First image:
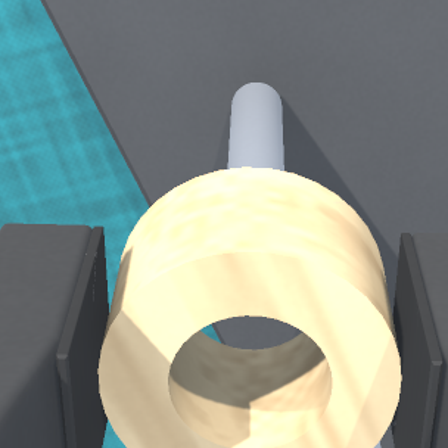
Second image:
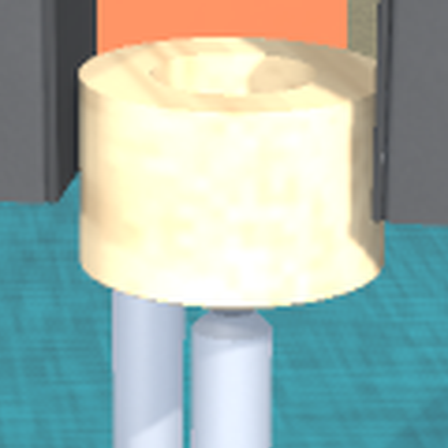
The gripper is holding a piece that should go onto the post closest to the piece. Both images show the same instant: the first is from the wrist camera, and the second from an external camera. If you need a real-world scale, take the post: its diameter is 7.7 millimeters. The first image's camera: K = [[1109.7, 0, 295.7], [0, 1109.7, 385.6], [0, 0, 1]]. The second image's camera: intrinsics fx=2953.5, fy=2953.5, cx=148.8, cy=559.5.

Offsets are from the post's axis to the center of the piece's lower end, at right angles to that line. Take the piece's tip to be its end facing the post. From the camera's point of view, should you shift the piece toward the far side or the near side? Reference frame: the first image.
The far side

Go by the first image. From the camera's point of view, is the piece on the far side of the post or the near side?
The near side

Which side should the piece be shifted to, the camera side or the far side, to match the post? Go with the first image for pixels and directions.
The far side, 2.6 mm.
